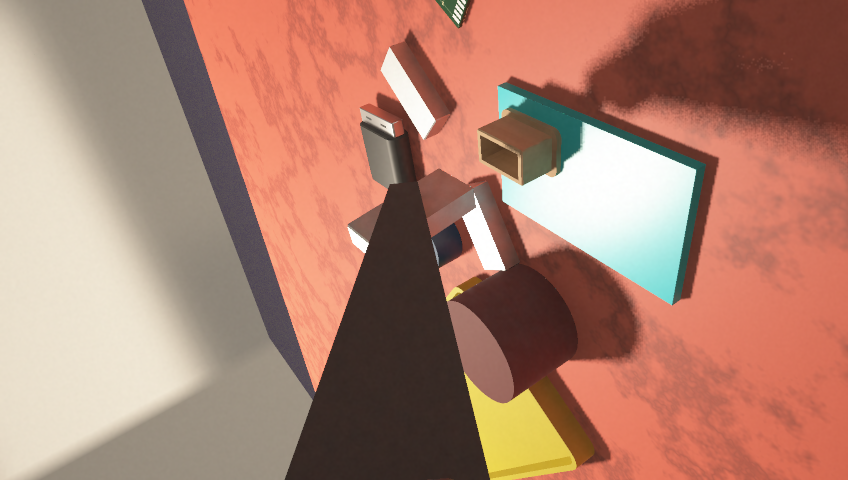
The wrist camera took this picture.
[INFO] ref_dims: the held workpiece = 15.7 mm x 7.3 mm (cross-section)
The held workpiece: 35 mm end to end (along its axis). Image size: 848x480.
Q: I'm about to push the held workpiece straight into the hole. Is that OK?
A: Not yet. Swing the held workpiece's back end 6° toward the top of the picture, pivoting on its tip. Move the held workpiece 2.7 mm toward the top of the picture and 3.6 mm toward the viewer. Then slide it straight in.

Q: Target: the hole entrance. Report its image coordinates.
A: [498, 157]

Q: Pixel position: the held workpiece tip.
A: [458, 187]

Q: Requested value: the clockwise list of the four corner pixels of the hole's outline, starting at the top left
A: [479, 134], [517, 154], [518, 180], [481, 159]

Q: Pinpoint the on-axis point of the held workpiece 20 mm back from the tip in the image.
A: [405, 220]

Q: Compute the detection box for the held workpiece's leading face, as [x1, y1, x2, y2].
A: [440, 169, 475, 205]

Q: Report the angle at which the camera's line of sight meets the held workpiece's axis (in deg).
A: 63

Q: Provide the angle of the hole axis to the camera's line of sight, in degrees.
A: 57

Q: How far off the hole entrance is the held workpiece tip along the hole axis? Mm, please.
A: 15.1 mm

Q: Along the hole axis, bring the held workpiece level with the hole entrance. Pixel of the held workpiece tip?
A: [496, 168]

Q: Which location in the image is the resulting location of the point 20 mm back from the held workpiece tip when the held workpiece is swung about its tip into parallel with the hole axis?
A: [402, 214]
